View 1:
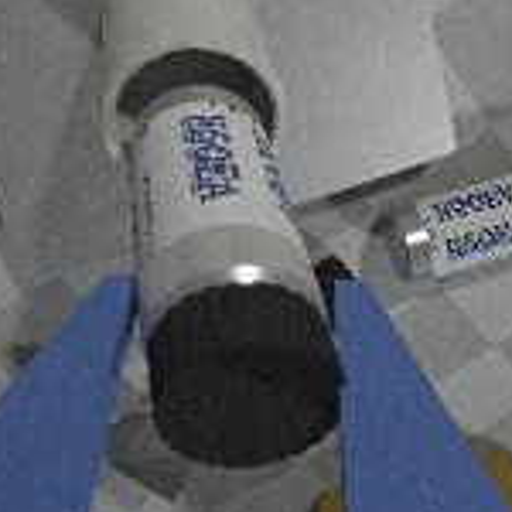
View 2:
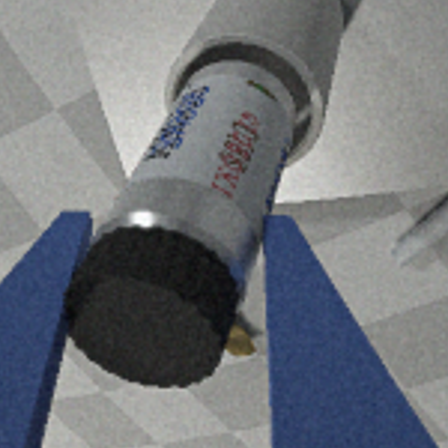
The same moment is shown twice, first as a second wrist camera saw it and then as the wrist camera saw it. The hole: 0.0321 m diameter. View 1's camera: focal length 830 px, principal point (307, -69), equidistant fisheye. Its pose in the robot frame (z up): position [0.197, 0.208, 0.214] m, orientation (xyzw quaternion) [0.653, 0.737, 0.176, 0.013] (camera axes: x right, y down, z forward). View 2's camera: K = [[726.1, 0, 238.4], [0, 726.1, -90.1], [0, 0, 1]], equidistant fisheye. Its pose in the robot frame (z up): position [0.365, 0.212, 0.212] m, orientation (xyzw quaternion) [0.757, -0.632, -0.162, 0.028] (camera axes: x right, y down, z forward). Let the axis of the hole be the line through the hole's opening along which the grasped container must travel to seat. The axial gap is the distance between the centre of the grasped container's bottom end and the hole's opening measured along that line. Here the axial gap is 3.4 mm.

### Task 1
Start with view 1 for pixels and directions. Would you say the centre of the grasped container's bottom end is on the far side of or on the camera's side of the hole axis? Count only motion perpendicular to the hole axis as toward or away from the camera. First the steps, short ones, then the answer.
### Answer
View 1: leading end at (196, 140), hole at (194, 124)
View 2: leading end at (239, 109), hole at (242, 108)
Let g be the gap along the axis, d the offset away from view 1's camera, and s the offset to the right in view 1
s ≈ -0.2 mm
In view 1 it looks 3.1 mm out along the axis: 0.49 g + 0.87 d = 3.1
In view 2 it looks 0.4 mm out along the axis: 0.53 g - 0.76 d + 0.36 s = 0.4
Solving: g = 3.3 mm, d = 1.7 mm
Answer: far side
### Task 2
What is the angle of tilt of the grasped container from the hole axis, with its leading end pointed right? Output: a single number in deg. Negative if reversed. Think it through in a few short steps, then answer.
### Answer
Leading end at (196, 140)
50 mm back along its center line: (230, 310)
If it were straight, that would be at (230, 310)
The difference has a component of 0.0 px right
At about 6.89 px/mm, that's 0.0 / 6.89 = 0.0 mm
Its rear end leans asin(0.0 / 50) = 0° that way
Answer: 0
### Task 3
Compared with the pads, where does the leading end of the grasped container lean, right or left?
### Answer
left
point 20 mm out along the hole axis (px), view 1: (204, 179)
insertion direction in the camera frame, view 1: [-0.21, -0.28, 0.94]
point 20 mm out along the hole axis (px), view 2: (222, 155)
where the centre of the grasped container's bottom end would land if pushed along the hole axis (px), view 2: (242, 102)
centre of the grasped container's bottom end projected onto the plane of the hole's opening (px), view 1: (195, 132)
